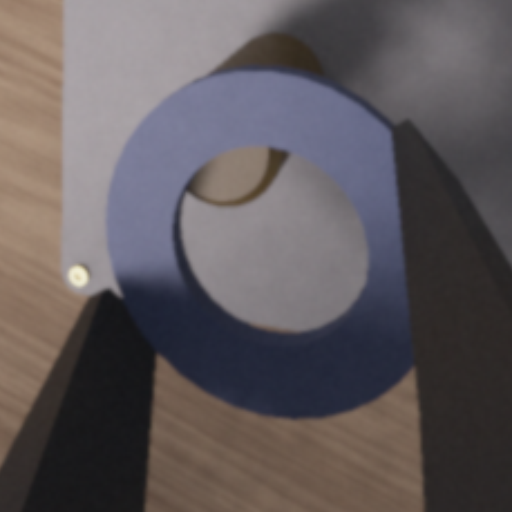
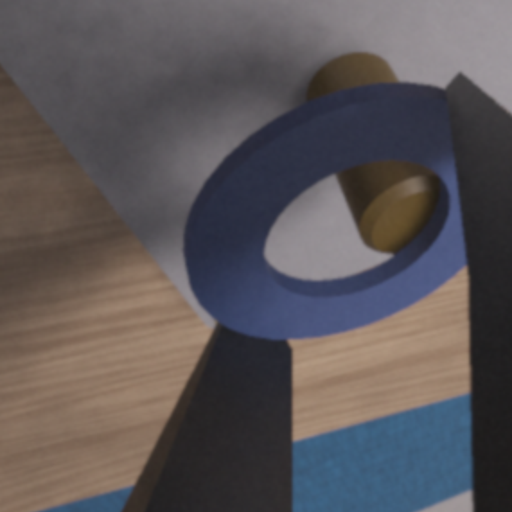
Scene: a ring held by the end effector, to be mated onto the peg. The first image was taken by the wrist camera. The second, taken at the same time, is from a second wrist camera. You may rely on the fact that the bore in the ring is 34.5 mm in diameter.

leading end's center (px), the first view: [273, 235]
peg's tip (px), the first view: [217, 149]
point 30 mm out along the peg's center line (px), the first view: [151, 224]
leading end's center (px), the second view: [353, 216]
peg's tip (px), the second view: [416, 223]
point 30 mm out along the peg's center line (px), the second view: [484, 360]
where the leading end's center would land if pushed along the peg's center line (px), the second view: [349, 206]
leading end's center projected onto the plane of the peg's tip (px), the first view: [277, 228]
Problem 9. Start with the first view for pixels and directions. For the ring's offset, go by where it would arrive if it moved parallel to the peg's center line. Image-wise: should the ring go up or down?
Up
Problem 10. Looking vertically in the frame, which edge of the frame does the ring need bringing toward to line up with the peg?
The top edge
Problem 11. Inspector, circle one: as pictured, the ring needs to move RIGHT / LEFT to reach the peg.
Left
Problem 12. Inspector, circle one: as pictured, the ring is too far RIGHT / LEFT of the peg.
Right
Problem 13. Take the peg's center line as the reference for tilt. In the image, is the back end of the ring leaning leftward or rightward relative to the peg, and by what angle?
Leftward, 2°
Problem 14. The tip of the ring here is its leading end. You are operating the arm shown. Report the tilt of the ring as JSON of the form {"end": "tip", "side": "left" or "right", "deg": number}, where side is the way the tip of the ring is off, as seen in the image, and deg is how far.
{"end": "tip", "side": "right", "deg": 2}
